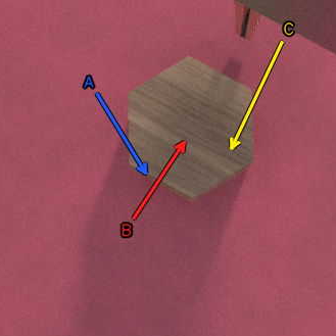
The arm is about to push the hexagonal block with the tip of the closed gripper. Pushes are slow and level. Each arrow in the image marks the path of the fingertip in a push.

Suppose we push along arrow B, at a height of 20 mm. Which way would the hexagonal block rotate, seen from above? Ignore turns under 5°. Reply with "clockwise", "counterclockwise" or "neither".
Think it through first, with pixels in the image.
The push goes from (133, 218) to (183, 142).
In the image, it goes mostly up.
The center of mass is at (190, 132).
The push's line passes through the center of mass.
Pushing up, through the center of mass, slides it with almost no turn.
Answer: neither
